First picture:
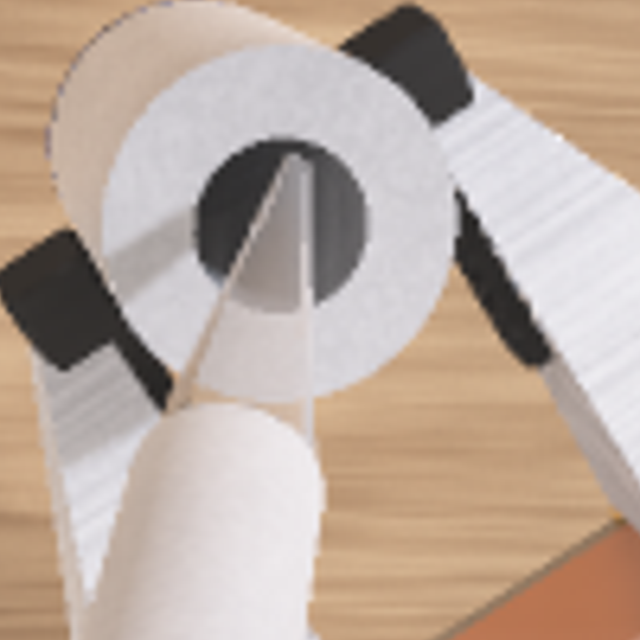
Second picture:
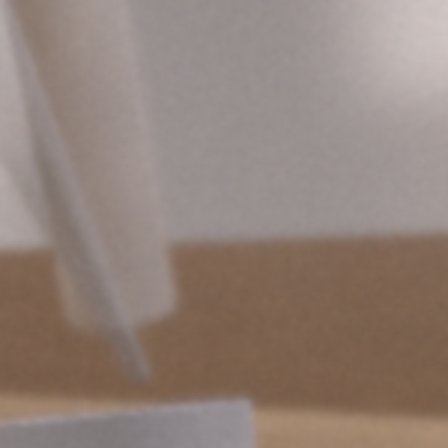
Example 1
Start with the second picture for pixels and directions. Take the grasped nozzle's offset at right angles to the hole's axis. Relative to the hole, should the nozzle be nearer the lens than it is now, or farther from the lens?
Nearer
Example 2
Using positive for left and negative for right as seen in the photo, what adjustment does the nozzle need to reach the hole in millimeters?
+3 mm
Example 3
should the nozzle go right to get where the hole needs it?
no
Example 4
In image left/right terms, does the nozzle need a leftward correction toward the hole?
Yes
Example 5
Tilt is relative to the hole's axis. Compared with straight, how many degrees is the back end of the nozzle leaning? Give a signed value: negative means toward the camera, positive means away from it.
-5°
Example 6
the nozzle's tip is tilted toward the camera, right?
no
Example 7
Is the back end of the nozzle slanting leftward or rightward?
It slants leftward.
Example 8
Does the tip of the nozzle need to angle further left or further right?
Further left
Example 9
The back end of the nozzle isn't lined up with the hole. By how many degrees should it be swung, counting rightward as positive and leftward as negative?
+21°
